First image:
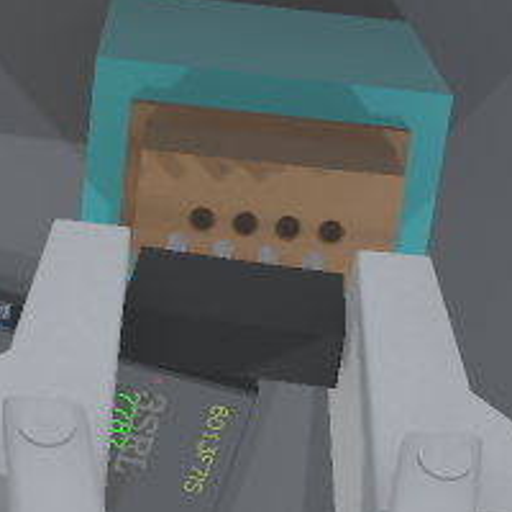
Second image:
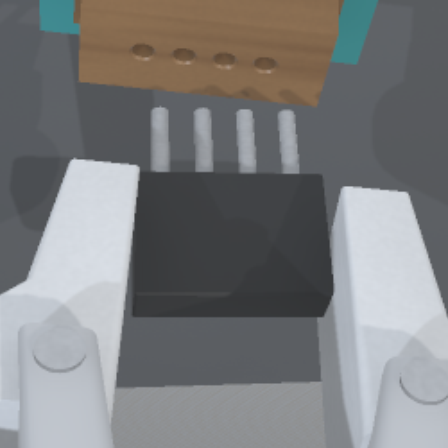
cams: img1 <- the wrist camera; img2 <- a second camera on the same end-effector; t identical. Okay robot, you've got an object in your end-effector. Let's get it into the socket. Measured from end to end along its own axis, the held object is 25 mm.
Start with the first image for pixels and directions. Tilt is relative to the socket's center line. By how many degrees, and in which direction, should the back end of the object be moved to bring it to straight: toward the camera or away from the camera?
1.8°, away from the camera
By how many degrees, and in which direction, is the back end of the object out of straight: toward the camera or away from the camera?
1.8°, toward the camera
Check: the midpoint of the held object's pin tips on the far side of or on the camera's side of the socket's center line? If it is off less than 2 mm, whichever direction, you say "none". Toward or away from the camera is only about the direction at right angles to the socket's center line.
none
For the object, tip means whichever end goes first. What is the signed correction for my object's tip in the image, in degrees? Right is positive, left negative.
-5.3°
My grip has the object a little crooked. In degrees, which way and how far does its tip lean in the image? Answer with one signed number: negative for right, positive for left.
-5.3°
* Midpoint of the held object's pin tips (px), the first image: (245, 250)
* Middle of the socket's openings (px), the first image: (266, 226)
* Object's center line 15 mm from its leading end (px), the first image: (236, 306)
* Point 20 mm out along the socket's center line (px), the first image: (276, 299)
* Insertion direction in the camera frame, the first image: [-0.05, -0.25, 0.97]
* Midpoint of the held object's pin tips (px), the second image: (223, 112)
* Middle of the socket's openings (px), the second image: (204, 58)
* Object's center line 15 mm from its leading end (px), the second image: (228, 226)
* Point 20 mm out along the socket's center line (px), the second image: (192, 201)
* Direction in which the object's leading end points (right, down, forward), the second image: [-0.06, -0.78, 0.62]
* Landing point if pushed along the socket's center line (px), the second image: (226, 61)
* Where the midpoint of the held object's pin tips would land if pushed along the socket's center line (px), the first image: (242, 224)
